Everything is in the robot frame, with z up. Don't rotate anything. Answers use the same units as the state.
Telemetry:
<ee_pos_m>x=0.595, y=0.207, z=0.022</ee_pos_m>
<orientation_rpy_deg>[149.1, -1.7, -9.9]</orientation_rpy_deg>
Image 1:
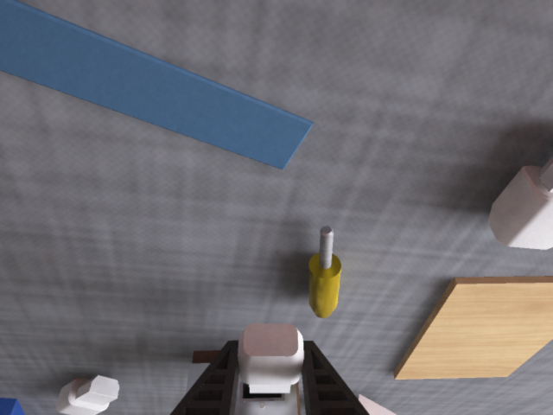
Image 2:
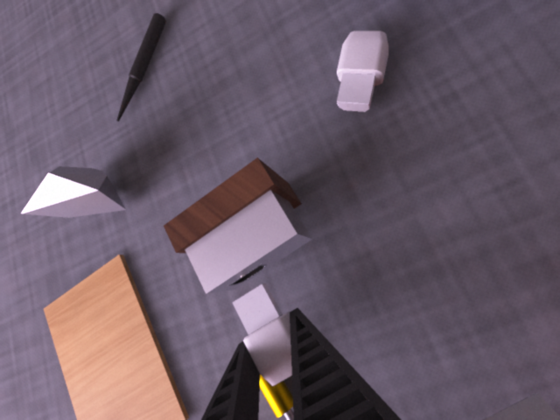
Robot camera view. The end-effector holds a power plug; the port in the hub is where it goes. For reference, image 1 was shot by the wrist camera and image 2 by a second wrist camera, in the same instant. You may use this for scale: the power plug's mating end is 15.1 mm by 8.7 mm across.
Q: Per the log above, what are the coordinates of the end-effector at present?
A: x=0.595, y=0.207, z=0.022
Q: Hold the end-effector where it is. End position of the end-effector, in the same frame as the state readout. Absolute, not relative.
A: x=0.595, y=0.207, z=0.022
